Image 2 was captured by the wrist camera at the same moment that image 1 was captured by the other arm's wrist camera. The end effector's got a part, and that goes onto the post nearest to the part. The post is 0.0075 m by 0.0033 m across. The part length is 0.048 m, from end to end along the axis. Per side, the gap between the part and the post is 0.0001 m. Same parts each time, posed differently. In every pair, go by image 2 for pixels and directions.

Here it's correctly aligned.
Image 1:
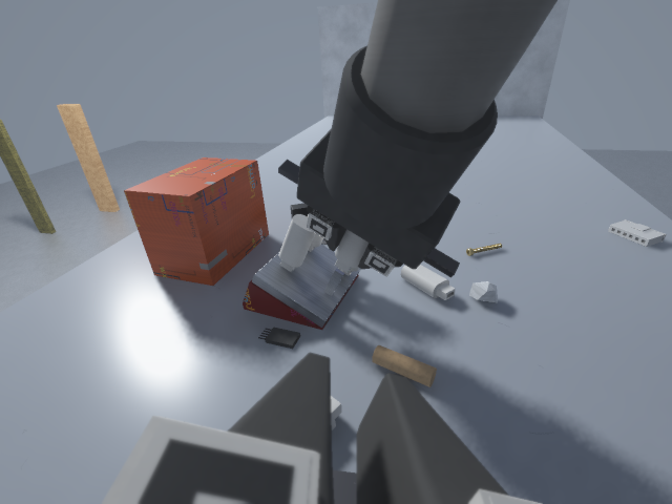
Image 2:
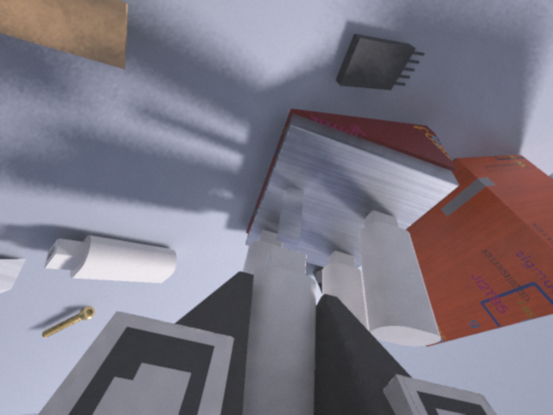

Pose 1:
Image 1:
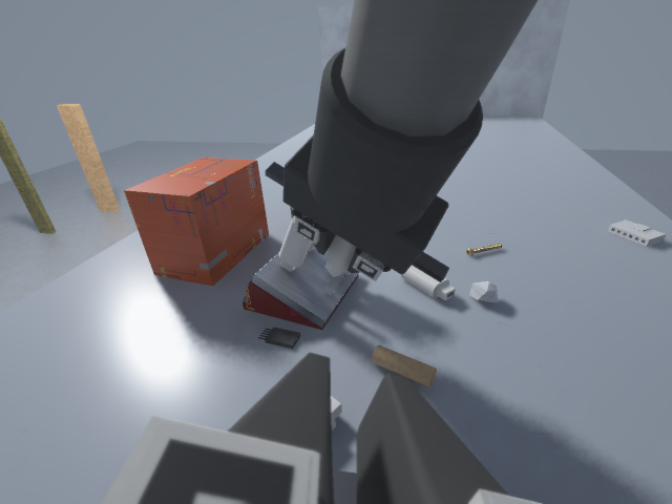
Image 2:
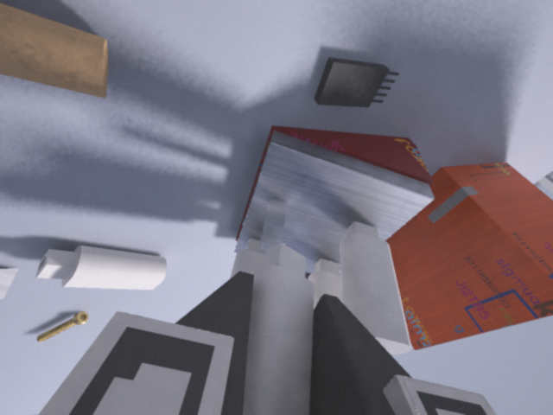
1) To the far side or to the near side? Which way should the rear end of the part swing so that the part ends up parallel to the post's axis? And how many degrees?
3° to the near side
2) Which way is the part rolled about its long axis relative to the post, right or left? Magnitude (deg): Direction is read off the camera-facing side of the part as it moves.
26° right
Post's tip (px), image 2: (268, 253)
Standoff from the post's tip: 3.4 mm
